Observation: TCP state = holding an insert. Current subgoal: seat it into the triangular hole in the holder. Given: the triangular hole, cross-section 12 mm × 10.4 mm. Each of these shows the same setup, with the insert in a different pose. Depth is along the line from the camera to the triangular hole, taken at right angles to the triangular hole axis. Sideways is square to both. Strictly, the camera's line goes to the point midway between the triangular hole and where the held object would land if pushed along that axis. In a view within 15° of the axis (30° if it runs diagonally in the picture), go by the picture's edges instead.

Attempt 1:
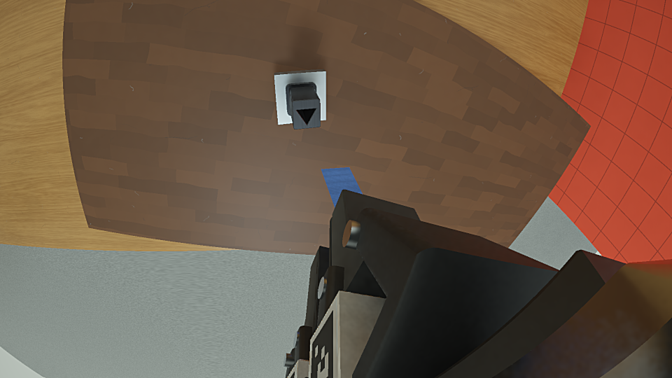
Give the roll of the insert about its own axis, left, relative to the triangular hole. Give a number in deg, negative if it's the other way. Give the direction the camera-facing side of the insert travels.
-4

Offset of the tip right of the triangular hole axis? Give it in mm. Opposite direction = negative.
2.7
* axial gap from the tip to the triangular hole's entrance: 68.0 mm

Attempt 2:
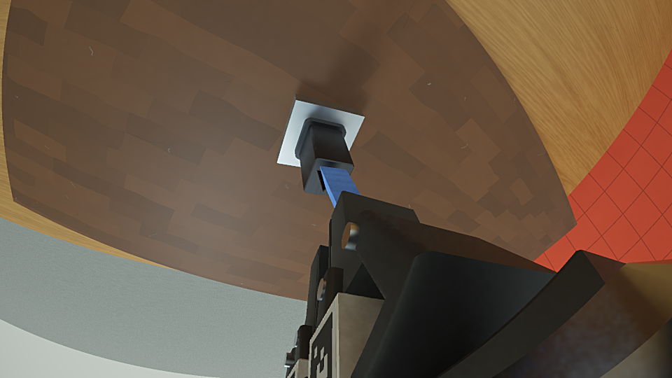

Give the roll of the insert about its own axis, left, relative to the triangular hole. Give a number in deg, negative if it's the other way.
0

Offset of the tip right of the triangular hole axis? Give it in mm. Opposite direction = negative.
1.2
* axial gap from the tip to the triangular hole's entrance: 3.4 mm

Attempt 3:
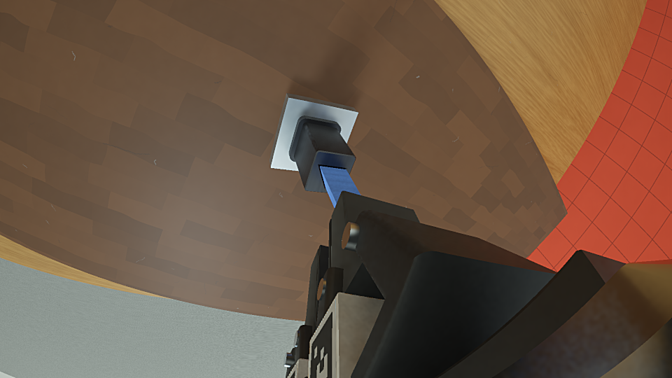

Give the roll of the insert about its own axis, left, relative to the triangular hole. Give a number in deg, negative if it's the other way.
0

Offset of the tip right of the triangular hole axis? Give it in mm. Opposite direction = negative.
0.0
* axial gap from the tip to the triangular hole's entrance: 0.1 mm
